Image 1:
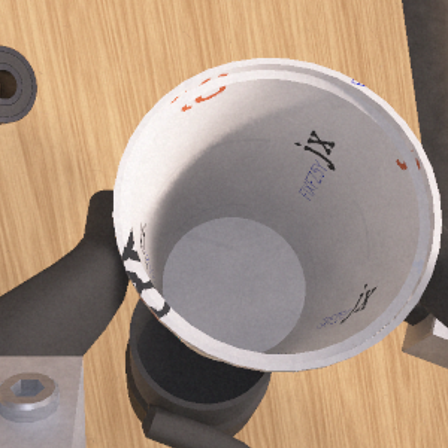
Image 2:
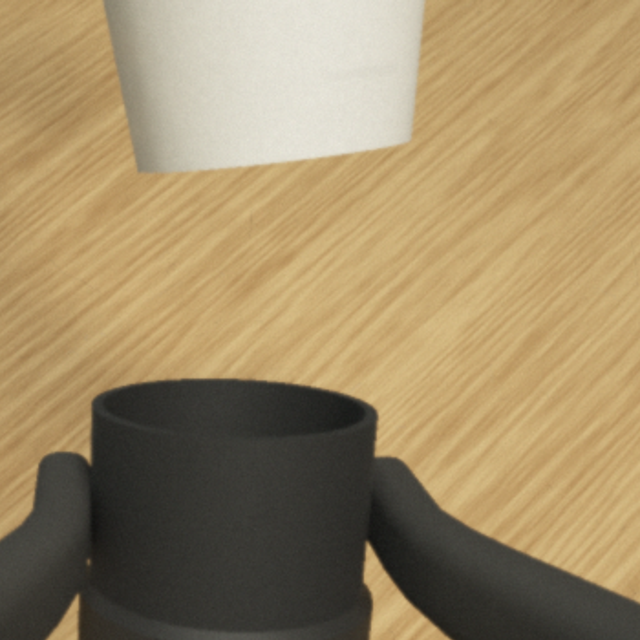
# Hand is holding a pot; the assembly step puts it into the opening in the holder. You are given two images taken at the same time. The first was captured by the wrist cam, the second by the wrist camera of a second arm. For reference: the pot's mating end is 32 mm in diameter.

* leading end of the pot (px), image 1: (233, 286)
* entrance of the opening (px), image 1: (204, 334)
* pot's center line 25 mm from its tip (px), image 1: (248, 258)
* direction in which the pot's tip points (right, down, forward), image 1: [0.00, 0.28, 0.96]
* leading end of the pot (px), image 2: (270, 155)
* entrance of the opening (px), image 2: (231, 405)
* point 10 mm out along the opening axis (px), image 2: (235, 329)
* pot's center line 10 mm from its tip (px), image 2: (265, 66)
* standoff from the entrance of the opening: 31.3 mm
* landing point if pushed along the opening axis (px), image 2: (255, 410)
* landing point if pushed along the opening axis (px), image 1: (220, 328)
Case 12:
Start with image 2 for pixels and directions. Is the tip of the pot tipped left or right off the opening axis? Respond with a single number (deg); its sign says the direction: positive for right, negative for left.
7
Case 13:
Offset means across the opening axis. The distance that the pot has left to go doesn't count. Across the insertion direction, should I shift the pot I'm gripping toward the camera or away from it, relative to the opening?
I should shift it away from the camera.
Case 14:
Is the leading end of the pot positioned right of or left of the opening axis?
right
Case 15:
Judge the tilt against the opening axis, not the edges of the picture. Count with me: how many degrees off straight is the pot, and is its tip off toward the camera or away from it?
4 degrees, away from the camera.
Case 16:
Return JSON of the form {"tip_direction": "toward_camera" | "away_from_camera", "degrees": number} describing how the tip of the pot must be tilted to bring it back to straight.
{"tip_direction": "toward_camera", "degrees": 4}
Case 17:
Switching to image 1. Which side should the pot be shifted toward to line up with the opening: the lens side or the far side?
the lens side
